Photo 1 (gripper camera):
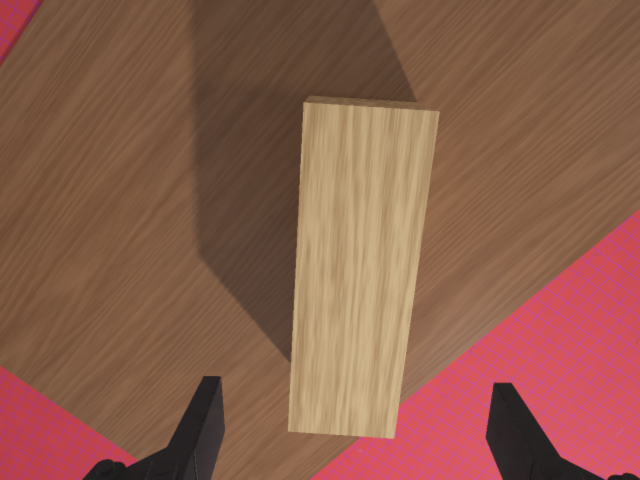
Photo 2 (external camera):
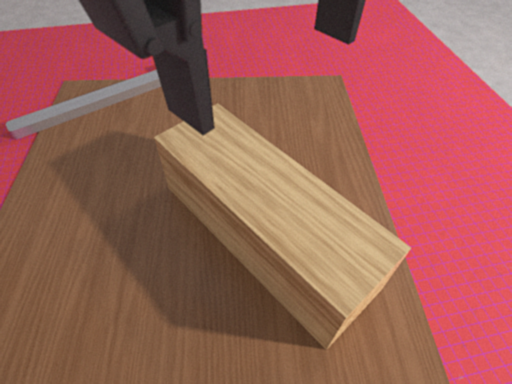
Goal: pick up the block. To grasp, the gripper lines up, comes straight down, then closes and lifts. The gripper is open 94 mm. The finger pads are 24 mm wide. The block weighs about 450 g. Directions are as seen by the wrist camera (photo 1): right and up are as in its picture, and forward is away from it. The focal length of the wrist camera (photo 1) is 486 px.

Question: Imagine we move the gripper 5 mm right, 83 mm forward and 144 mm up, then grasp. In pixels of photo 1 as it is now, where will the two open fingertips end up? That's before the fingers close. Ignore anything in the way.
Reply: (264, 78) and (444, 80)

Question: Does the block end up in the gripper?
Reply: No.
